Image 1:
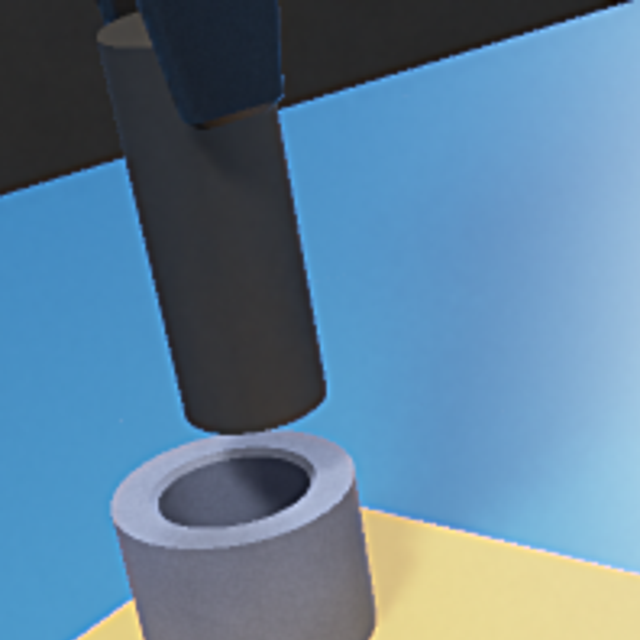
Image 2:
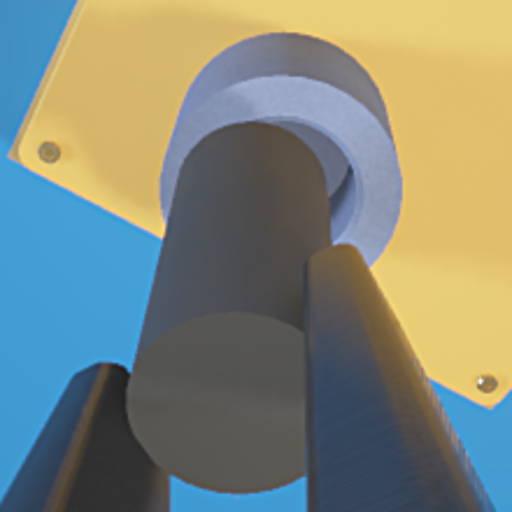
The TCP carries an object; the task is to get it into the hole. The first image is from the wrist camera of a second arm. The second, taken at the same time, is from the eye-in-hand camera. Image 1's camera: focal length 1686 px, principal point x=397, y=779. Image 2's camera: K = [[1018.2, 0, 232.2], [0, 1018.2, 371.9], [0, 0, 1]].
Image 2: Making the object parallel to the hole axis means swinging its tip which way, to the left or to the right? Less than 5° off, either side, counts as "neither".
neither
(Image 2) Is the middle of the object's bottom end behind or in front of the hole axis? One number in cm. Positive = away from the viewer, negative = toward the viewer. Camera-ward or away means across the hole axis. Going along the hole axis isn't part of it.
-0.50
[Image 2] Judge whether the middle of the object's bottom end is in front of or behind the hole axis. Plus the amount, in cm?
In front, 0.50 cm
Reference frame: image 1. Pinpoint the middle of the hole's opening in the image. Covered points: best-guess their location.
x=232, y=486
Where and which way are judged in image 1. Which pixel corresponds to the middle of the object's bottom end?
x=255, y=401
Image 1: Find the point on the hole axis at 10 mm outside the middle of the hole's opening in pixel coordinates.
x=220, y=428
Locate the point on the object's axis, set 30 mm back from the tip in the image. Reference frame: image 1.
x=217, y=212
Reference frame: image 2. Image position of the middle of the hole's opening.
x=280, y=197
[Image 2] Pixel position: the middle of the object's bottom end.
x=251, y=195
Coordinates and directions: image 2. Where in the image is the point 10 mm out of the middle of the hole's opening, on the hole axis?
x=279, y=222
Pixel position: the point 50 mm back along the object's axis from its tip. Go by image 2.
x=238, y=375
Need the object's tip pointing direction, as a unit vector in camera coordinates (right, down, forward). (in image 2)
[0.04, -0.54, 0.84]
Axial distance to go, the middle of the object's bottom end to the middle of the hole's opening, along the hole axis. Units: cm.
1.23 cm
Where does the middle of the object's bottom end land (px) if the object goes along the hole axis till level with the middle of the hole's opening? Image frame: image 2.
x=254, y=166
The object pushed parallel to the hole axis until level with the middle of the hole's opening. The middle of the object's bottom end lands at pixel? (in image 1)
x=269, y=471
